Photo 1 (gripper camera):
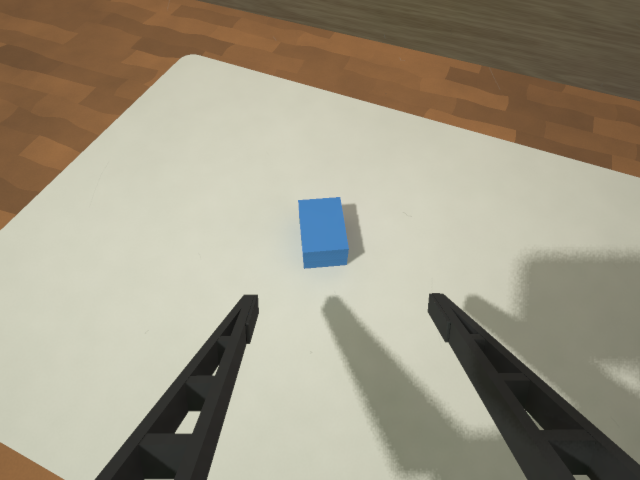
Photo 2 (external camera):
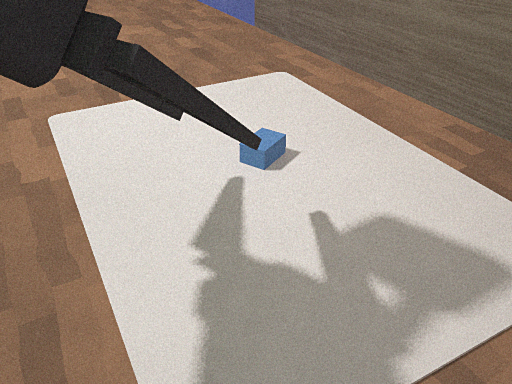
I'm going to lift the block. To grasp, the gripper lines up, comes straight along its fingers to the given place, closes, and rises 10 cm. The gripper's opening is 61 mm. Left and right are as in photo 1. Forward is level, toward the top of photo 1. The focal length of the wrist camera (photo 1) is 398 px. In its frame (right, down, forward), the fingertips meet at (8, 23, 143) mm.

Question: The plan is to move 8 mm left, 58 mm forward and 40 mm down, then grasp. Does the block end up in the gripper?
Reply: Yes.

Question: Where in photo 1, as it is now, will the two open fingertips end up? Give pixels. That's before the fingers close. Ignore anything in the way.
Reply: (262, 232) and (378, 231)

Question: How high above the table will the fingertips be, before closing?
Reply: 10 mm
